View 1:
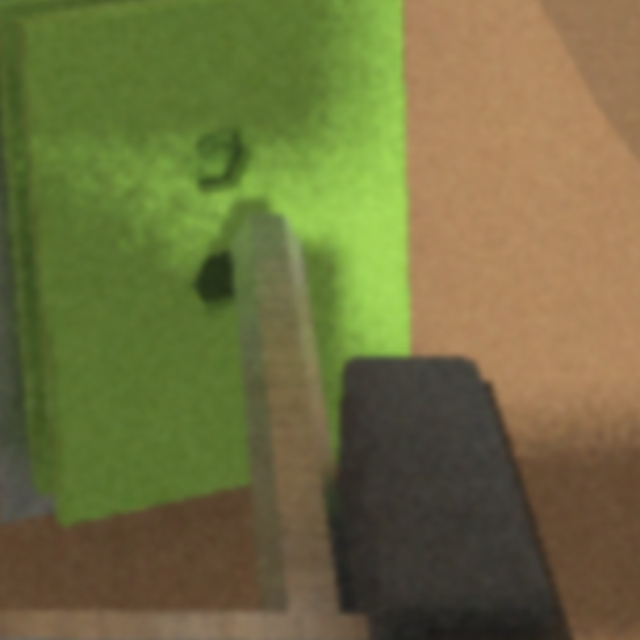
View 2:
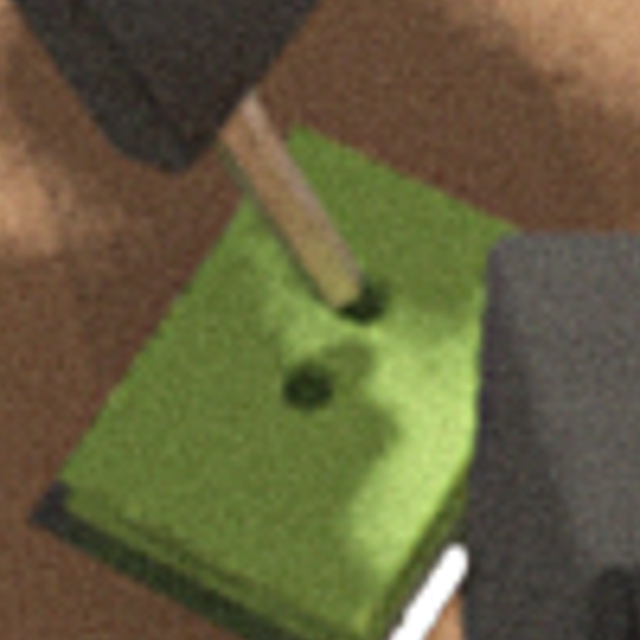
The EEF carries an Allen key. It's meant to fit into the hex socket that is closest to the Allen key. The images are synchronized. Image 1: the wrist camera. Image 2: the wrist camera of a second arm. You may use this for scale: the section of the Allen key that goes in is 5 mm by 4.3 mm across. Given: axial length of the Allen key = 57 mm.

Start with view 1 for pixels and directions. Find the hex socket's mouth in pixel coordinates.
(221, 163)
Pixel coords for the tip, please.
(265, 239)
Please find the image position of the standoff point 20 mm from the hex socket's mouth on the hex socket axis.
(331, 250)
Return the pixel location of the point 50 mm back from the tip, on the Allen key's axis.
(308, 615)
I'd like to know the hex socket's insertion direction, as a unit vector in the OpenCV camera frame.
[-0.35, -0.28, 0.89]
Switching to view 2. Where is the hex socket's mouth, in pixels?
(361, 300)
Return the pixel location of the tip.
(338, 287)
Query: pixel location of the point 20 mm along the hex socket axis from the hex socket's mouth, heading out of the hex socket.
(351, 190)
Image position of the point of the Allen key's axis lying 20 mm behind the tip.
(249, 148)
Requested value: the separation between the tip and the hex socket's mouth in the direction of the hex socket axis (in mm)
8.2 mm
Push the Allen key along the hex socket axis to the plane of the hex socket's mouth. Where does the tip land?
(342, 330)
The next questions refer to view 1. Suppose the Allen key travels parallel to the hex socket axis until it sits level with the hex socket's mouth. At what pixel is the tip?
(223, 205)
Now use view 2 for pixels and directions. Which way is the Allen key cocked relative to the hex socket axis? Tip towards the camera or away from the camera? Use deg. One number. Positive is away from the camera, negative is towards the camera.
-11
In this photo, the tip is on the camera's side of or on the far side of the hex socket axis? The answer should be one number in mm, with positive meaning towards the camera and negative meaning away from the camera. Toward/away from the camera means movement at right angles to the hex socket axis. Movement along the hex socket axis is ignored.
2.8
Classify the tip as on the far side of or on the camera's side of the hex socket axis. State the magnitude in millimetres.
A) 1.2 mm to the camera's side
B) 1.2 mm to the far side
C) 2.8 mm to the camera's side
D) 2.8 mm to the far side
C
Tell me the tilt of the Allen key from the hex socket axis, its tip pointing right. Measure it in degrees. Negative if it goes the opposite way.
17
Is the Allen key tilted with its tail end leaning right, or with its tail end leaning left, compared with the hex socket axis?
left
